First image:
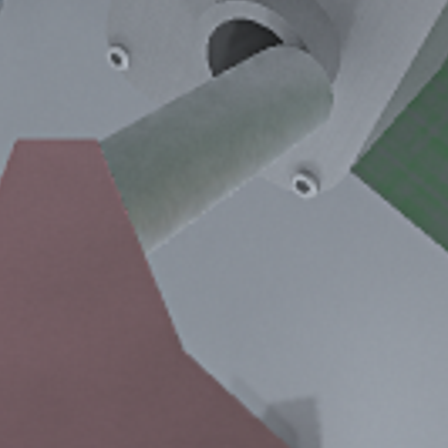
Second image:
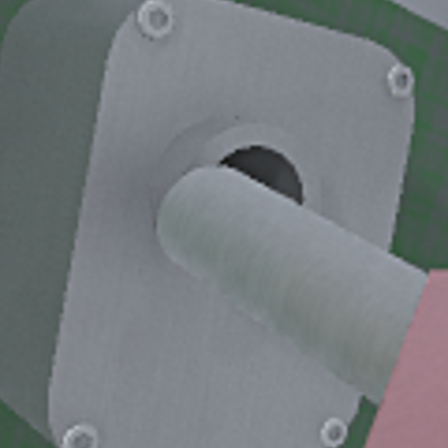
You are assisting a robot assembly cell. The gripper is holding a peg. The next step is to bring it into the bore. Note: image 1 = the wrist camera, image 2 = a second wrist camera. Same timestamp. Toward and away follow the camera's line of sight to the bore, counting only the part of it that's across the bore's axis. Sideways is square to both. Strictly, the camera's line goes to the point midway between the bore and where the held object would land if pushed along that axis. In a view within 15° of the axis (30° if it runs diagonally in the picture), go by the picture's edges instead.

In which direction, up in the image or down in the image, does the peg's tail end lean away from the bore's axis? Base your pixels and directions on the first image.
up
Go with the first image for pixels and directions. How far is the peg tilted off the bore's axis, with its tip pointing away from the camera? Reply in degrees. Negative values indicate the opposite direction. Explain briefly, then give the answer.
Tip at (292, 88)
30 mm back along its center line: (190, 153)
If it were straight, that would be at (191, 182)
The difference has a component of 16.5 px towards the camera
At about 4.74 px/mm, that's 16.5 / 4.74 = 3.5 mm
Its tail end leans asin(3.5 / 30) = 7° that way, so its tip points away from the camera
Final answer: +7
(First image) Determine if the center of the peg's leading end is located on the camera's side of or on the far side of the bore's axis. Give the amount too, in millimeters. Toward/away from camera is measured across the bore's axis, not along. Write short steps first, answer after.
The first image: tip at (292, 88), bore at (250, 65)
The second image: tip at (204, 215), bore at (253, 203)
Let g be the gap along the axis, d the offset away from the first image's camera, and s the offset downward in the first image
s ≈ 7.6 mm
In the first image it looks -2.6 mm out along the axis: 0.66 g + 0.75 d - 0.03 s = -2.6
In the second image it looks 3.7 mm across the axis (down is positive): -0.98 d - 0.19 s = 3.7
Solving: g = 2.4 mm, d = -5.2 mm
Final answer: 5.2 mm to the camera's side
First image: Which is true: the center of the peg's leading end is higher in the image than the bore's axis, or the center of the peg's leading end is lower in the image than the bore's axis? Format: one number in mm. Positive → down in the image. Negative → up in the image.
+7.6
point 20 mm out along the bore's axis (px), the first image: (184, 119)
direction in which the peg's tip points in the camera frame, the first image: [0.62, -0.31, 0.72]
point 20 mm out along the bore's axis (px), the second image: (326, 225)
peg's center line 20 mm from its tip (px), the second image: (279, 261)
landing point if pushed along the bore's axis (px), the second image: (196, 212)
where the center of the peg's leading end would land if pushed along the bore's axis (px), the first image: (298, 82)
